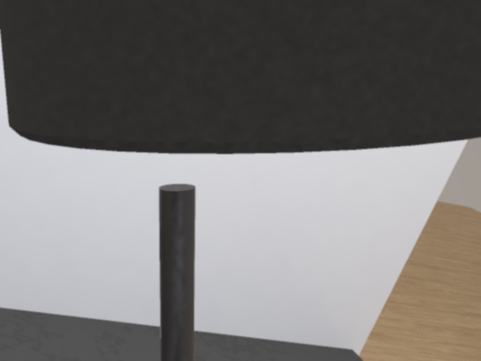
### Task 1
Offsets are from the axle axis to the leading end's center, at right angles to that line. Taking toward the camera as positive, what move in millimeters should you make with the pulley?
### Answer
4 mm
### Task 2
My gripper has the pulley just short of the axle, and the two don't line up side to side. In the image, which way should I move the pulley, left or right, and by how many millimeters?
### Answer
Left, 6 mm
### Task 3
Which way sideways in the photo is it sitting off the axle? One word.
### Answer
right
